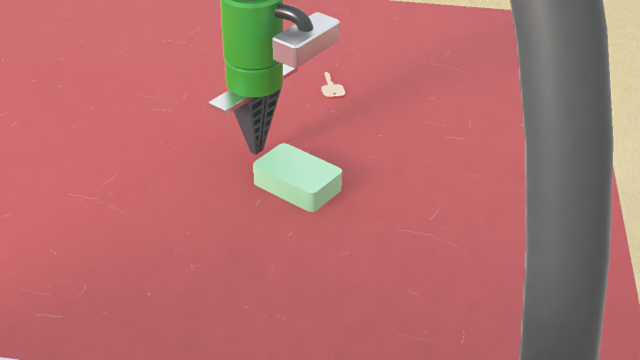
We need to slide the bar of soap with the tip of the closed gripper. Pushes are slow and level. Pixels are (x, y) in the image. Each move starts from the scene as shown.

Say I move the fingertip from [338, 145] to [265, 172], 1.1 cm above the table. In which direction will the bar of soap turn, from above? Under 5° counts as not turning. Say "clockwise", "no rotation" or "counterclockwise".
counterclockwise

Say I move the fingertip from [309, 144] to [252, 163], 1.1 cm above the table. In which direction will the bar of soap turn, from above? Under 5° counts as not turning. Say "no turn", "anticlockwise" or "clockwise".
anticlockwise

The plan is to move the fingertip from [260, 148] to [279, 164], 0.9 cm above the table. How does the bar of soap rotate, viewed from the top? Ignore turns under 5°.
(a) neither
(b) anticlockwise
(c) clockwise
a

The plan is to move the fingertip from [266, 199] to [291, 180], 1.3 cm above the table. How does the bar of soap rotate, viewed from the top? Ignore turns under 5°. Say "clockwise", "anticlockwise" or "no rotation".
no rotation

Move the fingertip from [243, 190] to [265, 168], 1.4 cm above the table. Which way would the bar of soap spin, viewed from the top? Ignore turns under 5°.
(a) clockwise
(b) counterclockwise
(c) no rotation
a

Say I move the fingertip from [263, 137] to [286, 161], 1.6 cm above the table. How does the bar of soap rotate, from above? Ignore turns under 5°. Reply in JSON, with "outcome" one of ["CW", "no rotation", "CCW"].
{"outcome": "no rotation"}

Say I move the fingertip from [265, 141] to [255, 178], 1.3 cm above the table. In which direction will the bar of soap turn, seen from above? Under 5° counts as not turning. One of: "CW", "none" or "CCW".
CCW

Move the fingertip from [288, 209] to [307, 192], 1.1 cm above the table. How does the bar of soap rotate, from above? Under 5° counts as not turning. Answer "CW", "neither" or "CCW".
CCW
